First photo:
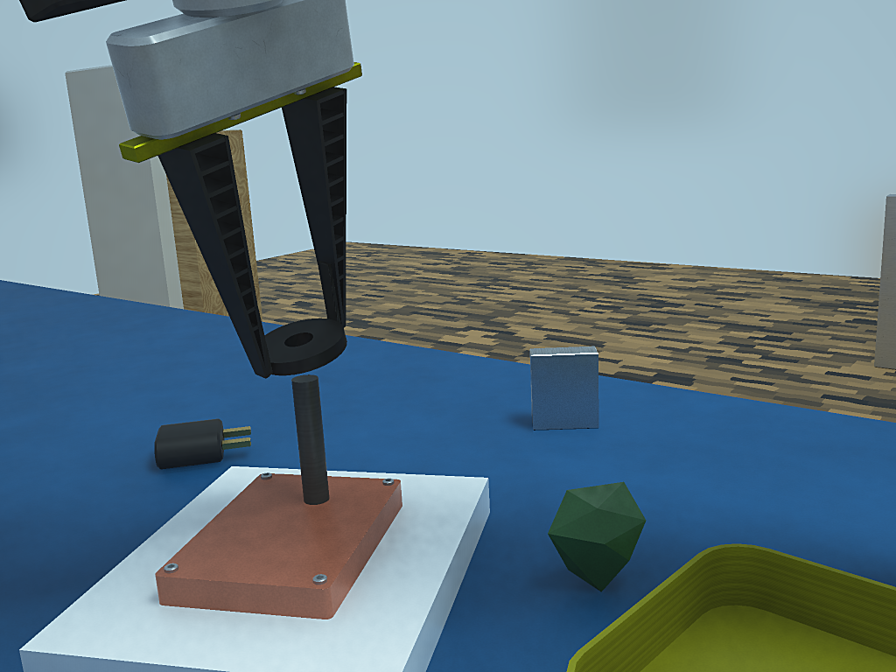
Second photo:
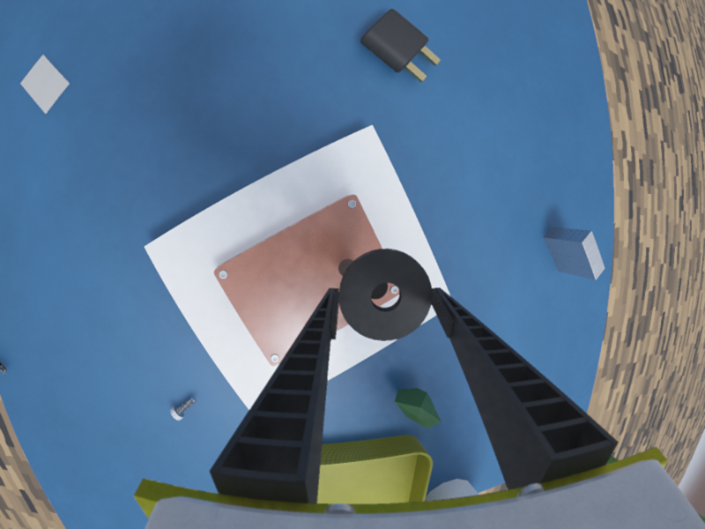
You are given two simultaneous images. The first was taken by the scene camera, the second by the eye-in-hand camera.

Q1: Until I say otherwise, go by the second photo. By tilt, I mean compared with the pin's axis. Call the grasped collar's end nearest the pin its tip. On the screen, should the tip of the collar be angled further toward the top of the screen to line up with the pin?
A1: No
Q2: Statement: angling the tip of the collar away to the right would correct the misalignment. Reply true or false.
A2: false
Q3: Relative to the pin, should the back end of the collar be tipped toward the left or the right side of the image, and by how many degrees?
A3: Toward the right side, 14 degrees
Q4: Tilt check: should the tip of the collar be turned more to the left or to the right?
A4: left
